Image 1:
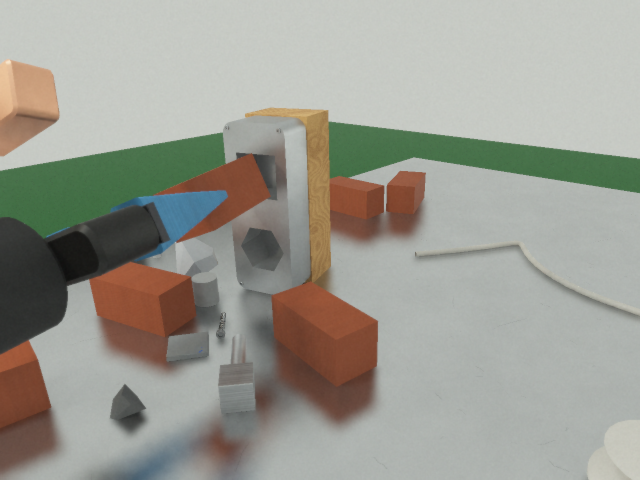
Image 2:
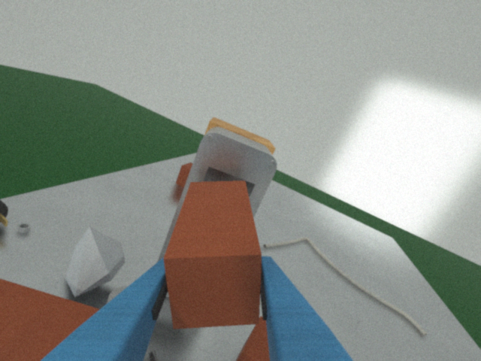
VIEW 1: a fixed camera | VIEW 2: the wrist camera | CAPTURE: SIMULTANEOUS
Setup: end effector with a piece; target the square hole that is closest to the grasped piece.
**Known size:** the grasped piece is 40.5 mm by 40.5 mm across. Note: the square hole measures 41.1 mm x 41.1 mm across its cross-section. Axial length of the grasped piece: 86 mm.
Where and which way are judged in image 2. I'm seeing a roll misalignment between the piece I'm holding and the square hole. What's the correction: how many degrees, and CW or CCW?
23° CW
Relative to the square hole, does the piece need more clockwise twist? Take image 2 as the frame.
Yes.
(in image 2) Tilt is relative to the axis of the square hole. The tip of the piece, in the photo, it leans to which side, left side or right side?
left
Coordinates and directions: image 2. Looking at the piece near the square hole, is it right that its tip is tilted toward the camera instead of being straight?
Yes
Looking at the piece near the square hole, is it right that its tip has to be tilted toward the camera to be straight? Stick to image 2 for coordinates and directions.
No
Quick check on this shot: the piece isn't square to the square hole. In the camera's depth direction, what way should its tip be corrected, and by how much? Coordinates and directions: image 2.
Away from the camera, 2°
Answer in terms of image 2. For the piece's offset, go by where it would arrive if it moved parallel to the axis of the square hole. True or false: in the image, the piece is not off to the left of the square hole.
False
